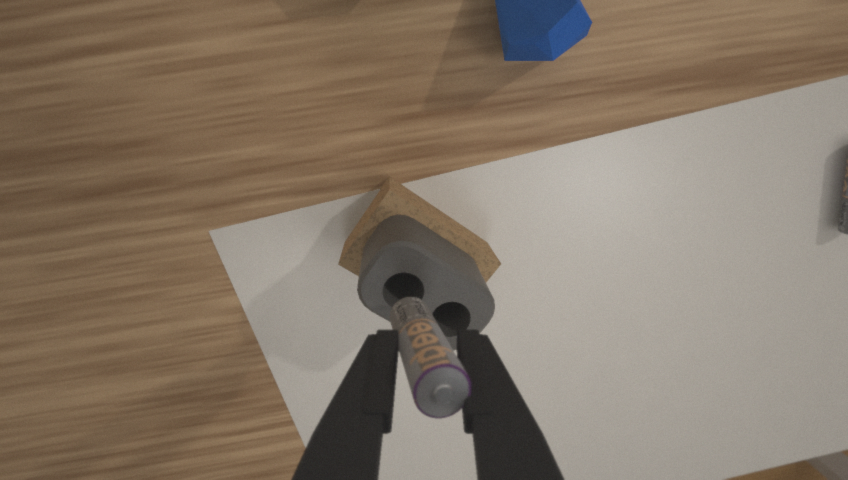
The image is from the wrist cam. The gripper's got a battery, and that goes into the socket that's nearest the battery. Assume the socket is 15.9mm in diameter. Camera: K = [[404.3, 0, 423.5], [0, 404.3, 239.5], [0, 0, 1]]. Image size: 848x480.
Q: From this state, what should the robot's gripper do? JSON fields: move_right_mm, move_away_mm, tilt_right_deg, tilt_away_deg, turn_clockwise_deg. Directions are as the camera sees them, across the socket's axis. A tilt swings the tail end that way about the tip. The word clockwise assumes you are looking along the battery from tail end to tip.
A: {"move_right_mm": -1.5, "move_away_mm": -4.3, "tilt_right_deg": -7, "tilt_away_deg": 9, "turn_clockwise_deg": 0}
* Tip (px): (409, 315)
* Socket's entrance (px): (403, 291)
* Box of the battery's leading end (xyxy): [389, 296, 428, 334]
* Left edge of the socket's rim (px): (382, 293)
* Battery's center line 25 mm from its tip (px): (422, 346)
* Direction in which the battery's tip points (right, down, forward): [-0.19, -0.19, 0.96]
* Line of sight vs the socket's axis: 27 degrees
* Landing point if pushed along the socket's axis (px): (408, 301)
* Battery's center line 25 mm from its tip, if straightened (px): (413, 358)
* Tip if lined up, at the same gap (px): (404, 305)
